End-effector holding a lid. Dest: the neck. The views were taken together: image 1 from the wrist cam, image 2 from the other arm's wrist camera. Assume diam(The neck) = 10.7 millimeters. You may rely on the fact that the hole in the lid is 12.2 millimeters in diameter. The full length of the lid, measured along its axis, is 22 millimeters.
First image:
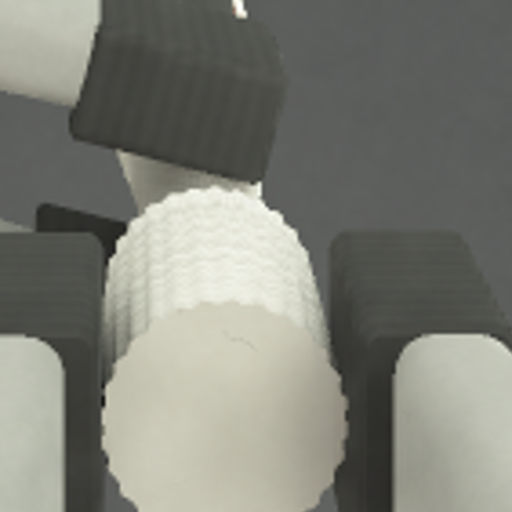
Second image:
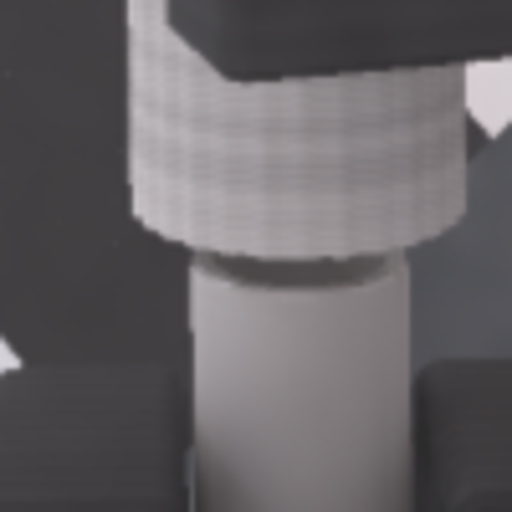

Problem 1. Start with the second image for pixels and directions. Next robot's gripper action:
It's lined up and straight, so slide it straight on.
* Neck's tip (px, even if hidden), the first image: [207, 277]
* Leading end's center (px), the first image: [209, 291]
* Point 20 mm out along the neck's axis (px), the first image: [220, 391]
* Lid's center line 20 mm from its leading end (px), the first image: [222, 410]
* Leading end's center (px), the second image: [299, 201]
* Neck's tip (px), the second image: [300, 255]
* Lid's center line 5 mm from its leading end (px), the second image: [297, 100]
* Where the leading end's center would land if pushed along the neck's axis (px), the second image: [300, 255]
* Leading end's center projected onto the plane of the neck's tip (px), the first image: [207, 277]
